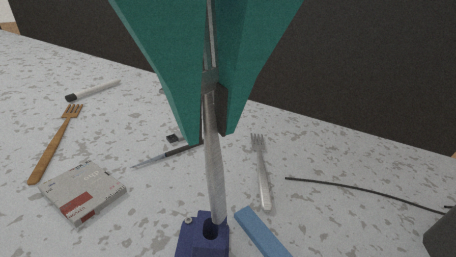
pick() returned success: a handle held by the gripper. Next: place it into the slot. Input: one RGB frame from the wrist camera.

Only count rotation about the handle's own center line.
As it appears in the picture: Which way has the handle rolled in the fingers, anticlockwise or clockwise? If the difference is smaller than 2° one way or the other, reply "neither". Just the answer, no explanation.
anticlockwise
